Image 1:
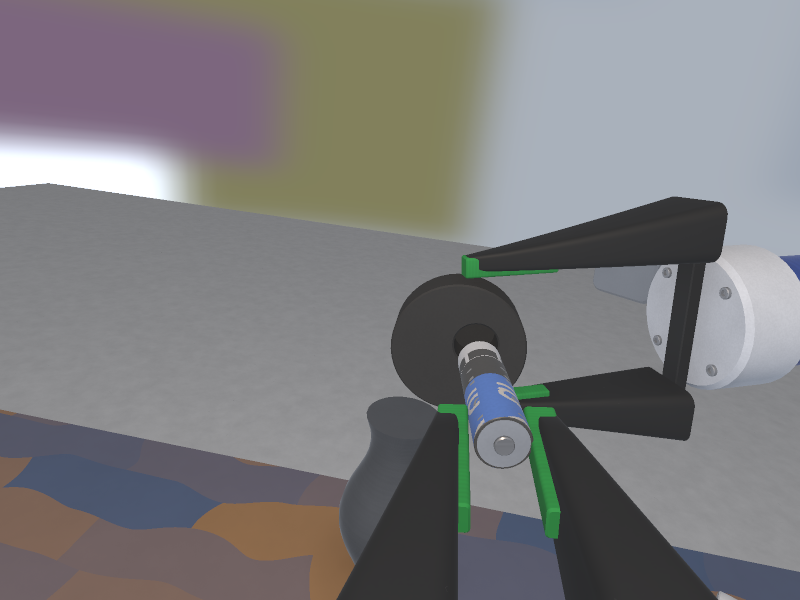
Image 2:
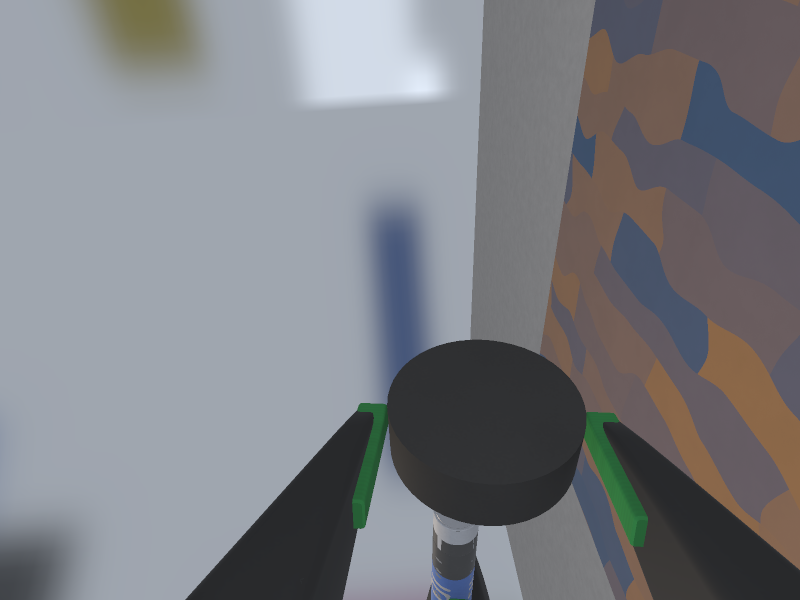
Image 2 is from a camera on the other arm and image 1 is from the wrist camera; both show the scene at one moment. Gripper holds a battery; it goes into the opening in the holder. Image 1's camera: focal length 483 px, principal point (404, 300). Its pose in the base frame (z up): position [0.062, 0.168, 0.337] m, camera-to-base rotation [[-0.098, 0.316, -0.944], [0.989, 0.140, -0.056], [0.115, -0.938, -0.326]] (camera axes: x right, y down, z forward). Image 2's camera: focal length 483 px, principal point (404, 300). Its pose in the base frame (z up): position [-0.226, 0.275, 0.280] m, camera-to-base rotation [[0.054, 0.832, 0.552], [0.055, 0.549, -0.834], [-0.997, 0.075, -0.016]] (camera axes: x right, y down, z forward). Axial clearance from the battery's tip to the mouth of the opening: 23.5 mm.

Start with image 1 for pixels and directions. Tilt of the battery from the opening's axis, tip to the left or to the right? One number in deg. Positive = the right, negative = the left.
-4.0
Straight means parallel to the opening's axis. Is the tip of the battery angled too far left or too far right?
Too far left
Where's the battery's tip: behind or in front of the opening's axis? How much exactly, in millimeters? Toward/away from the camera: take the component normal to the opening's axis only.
4.3 mm in front
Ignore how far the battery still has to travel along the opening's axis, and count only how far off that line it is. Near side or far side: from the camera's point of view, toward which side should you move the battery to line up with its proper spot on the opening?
Far side
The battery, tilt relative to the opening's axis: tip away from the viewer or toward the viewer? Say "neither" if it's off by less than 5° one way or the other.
neither
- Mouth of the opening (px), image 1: (475, 345)
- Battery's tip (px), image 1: (478, 360)
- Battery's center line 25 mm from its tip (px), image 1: (489, 395)
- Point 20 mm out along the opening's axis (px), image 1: (478, 367)
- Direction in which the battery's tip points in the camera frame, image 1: [0.03, -0.28, 0.96]
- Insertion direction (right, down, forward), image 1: [0.10, -0.30, 0.95]
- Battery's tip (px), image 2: (456, 509)
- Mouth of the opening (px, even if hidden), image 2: (474, 461)
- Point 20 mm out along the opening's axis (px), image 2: (471, 503)
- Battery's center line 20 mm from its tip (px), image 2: (454, 549)
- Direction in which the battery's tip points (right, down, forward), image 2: [-0.01, -0.87, -0.50]
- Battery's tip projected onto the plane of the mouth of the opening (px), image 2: (458, 460)
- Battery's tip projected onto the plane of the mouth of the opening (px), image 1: (475, 335)
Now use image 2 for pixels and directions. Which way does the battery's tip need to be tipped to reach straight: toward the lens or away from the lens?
Toward the lens, by 4.0°.
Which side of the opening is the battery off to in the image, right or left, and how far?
Left, 4.3 mm
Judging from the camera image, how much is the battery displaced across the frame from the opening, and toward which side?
4.3 mm toward the left
